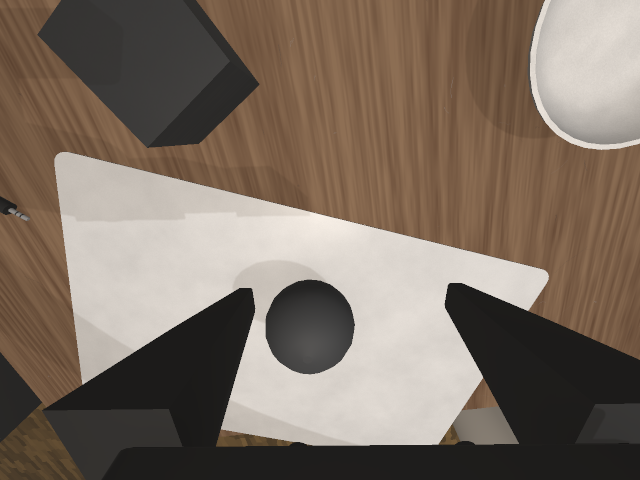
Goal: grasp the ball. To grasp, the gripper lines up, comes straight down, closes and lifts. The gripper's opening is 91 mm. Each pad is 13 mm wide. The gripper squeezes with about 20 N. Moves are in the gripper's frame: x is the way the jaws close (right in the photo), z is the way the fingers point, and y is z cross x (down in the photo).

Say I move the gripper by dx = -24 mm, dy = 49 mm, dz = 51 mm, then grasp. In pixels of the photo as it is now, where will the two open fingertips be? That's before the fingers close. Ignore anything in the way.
(246, 315) and (371, 312)

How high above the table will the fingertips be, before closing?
49 mm

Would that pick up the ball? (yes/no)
no

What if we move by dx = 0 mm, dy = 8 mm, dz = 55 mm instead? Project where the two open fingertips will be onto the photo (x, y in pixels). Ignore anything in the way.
(275, 261) and (409, 258)

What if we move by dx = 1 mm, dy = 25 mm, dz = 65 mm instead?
(280, 276) and (403, 273)
